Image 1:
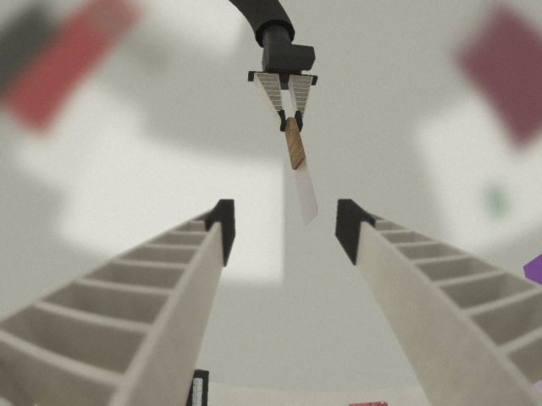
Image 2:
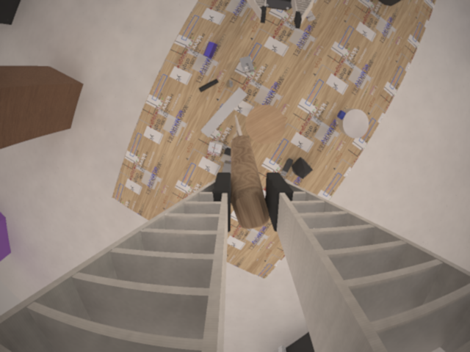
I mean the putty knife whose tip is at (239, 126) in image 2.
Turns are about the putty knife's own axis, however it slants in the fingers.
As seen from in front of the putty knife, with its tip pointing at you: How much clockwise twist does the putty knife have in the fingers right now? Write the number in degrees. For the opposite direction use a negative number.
+17
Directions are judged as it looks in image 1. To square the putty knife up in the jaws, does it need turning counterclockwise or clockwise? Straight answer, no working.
counterclockwise
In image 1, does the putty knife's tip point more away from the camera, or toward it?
toward
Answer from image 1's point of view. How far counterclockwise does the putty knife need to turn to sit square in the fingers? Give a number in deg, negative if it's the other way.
+17
